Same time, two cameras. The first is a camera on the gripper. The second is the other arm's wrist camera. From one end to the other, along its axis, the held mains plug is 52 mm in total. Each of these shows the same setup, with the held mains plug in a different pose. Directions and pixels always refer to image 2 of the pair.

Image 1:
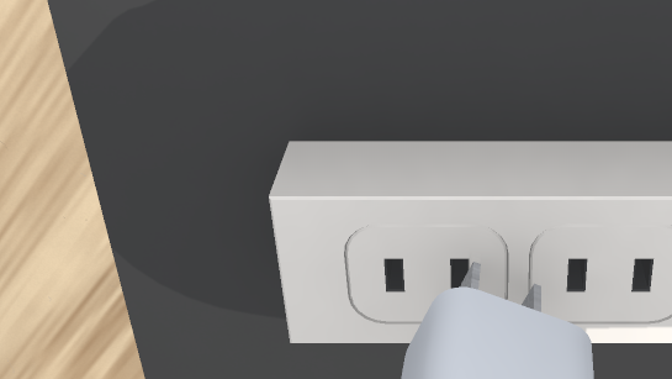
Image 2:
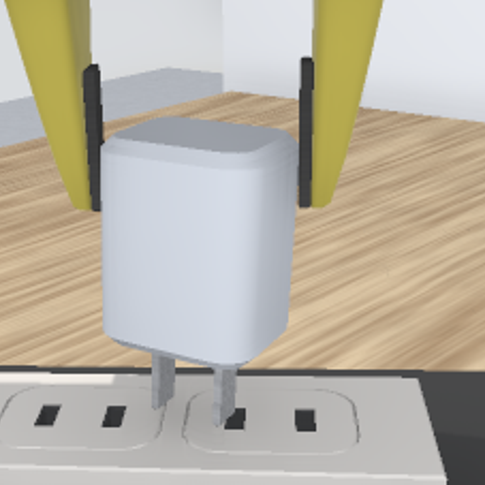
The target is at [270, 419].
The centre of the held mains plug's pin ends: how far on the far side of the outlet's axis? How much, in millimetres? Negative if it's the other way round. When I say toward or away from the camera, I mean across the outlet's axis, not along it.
2.2
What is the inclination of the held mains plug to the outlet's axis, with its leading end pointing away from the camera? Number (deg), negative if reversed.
0.0
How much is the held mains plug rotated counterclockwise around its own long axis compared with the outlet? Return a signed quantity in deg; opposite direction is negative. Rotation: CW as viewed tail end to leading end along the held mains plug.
-23.1
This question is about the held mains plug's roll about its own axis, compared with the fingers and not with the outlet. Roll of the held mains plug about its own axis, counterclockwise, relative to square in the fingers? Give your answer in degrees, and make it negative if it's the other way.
-23.1
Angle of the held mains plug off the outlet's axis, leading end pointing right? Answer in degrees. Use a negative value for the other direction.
-2.9
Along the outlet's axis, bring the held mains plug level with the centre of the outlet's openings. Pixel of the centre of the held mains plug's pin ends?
[192, 413]

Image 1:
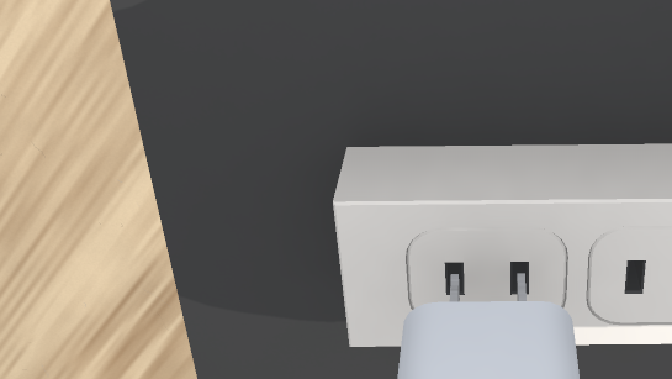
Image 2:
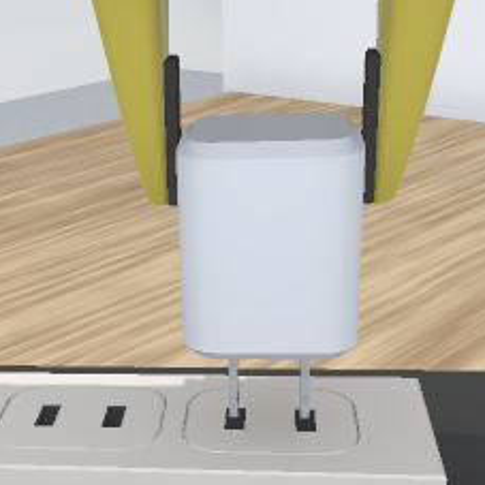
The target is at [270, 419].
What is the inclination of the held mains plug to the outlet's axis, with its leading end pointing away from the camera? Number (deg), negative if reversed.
0.2
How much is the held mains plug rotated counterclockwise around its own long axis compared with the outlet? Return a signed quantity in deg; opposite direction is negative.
0.0
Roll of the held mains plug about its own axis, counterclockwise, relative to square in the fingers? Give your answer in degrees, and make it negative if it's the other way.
0.6
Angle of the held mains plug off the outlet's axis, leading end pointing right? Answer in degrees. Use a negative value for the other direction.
0.2
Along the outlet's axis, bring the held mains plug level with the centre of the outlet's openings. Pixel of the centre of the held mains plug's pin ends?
[269, 419]

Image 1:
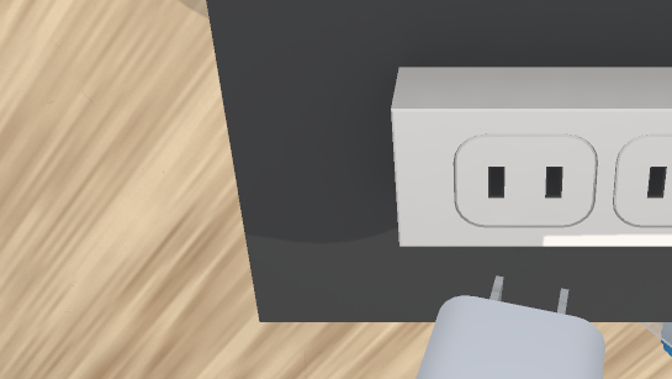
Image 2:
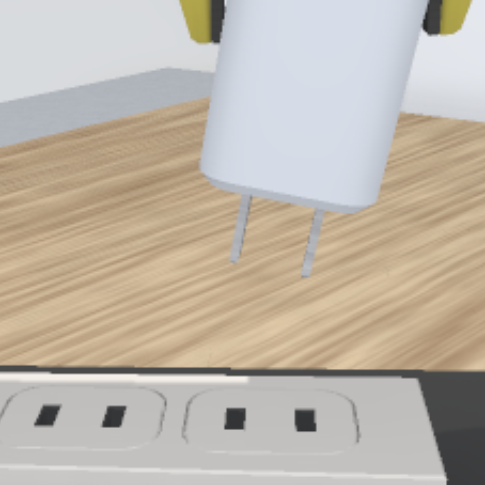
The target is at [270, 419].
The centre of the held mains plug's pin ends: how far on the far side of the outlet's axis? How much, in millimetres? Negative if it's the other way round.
6.0
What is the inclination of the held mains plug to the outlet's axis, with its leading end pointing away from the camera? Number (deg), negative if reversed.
2.9
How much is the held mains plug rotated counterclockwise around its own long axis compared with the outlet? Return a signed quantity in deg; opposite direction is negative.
-4.8
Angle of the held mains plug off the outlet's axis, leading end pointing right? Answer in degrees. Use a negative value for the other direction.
-10.6
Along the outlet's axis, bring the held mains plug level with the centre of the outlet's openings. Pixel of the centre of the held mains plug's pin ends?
[269, 403]

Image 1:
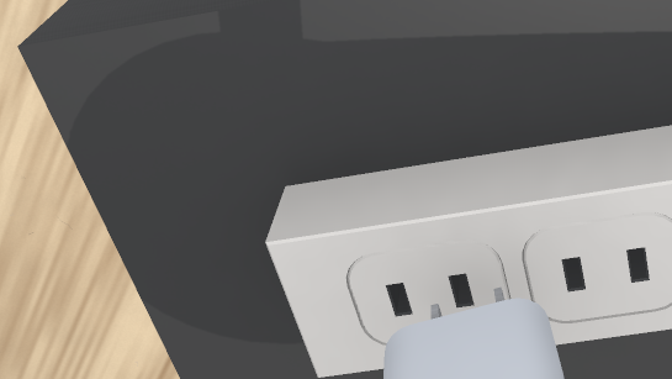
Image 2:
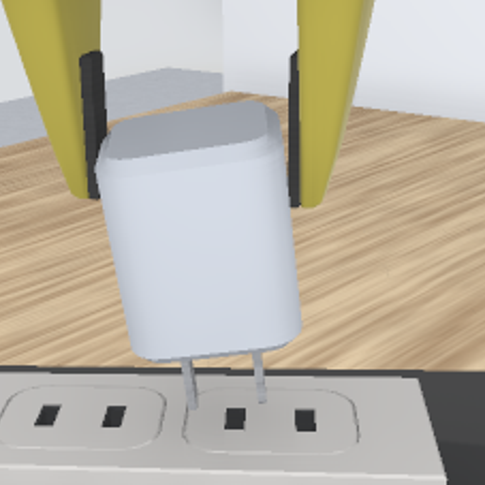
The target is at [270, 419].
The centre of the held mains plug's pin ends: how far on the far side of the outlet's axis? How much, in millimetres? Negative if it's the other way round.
1.9
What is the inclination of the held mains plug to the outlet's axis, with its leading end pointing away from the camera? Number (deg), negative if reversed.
6.7
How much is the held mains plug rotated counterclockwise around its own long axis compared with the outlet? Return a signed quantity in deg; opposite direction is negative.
2.7
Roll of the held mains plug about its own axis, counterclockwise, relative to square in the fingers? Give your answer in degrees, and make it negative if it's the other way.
13.8
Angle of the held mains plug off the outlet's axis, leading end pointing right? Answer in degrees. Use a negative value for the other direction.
6.4
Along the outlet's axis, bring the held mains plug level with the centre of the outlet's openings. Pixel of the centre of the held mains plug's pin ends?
[227, 414]

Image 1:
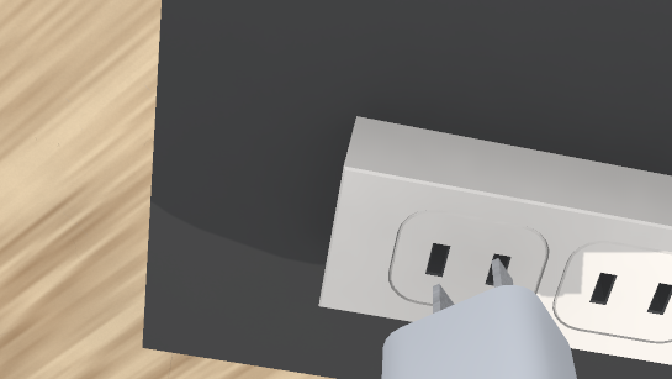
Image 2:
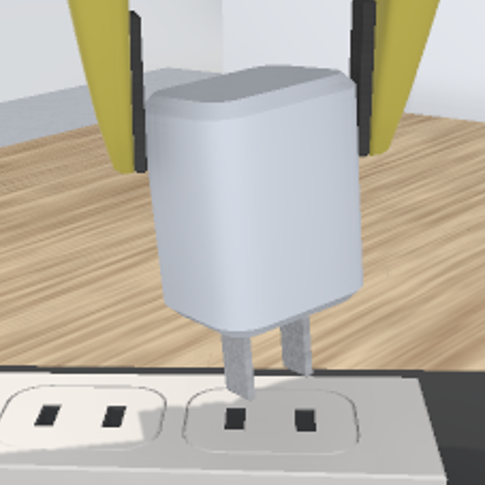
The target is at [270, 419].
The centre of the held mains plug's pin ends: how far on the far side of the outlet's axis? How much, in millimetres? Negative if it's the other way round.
-4.8
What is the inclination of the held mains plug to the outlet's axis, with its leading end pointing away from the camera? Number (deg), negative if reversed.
0.0
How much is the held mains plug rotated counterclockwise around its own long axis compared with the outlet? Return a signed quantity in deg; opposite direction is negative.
39.2
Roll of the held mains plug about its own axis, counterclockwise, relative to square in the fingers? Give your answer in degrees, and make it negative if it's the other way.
26.5
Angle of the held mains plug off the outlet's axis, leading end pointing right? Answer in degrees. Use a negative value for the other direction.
4.4
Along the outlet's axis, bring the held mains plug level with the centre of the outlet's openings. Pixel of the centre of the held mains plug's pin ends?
[269, 432]

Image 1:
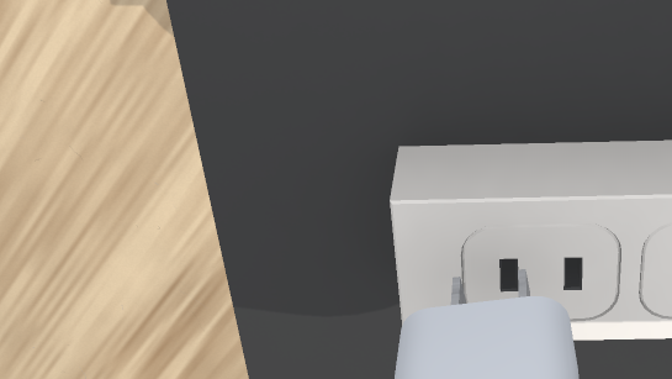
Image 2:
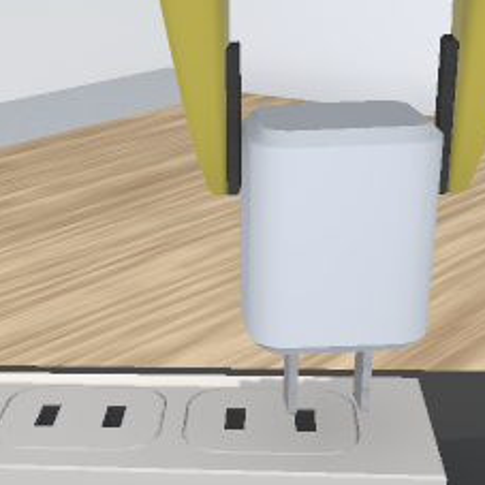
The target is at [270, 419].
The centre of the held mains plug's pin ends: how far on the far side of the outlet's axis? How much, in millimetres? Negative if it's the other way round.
-0.8
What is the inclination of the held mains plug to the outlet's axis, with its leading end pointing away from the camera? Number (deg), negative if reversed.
0.1
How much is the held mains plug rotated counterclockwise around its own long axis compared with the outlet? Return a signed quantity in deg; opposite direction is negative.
7.8
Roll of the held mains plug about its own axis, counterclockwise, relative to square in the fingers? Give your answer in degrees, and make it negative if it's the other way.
9.4
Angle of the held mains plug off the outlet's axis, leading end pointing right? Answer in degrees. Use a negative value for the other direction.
-0.7
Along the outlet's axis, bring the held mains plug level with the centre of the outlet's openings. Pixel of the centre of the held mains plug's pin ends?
[324, 423]
